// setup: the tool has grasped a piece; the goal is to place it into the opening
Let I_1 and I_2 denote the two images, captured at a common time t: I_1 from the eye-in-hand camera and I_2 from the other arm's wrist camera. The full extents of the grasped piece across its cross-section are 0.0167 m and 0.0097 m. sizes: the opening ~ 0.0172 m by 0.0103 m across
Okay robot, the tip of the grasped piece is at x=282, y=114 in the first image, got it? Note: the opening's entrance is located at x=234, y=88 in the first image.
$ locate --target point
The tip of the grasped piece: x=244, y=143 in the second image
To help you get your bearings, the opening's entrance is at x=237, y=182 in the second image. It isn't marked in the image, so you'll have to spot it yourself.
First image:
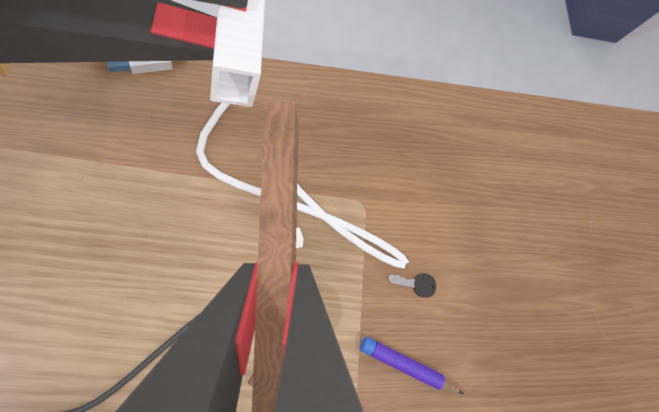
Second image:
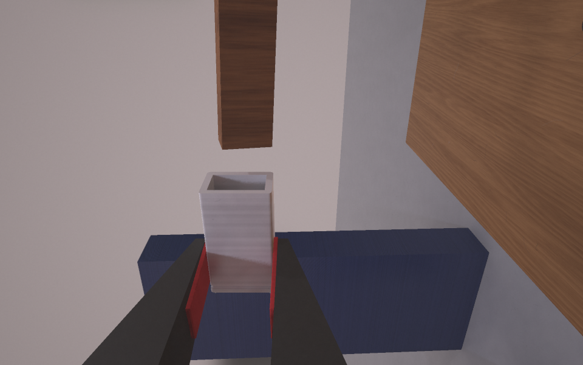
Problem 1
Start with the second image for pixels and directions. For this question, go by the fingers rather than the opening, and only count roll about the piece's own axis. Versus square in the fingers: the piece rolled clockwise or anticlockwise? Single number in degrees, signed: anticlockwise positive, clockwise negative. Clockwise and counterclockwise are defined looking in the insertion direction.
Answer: 0
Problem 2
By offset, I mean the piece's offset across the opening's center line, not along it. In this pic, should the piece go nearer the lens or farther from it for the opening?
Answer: Nearer
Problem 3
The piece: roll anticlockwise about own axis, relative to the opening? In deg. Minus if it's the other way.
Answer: 17
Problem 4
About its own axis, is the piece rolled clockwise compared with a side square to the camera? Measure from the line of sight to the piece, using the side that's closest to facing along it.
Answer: no
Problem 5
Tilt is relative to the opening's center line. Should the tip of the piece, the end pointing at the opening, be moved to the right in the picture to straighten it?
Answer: Yes
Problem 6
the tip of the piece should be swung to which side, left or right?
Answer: right
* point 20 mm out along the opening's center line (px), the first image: x=229, y=143
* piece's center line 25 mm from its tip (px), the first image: x=280, y=185
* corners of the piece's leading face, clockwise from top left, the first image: x=264, y=102, x=295, y=102, x=298, y=124, x=271, y=124
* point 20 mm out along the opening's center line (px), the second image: x=233, y=119
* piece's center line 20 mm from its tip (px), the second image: x=245, y=83
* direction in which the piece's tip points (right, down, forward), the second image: [-0.06, 0.90, 0.44]
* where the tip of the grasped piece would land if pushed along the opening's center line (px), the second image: x=245, y=160
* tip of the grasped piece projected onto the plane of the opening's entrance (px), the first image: x=283, y=97
